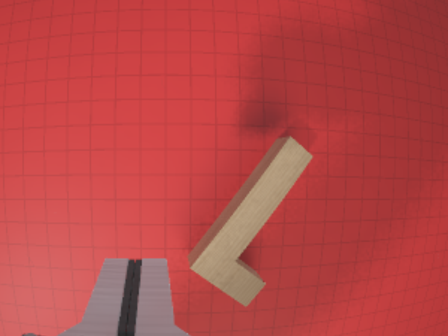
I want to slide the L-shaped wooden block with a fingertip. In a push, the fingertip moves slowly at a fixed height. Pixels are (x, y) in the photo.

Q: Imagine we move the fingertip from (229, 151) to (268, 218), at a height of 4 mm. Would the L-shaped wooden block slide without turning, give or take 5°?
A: No.
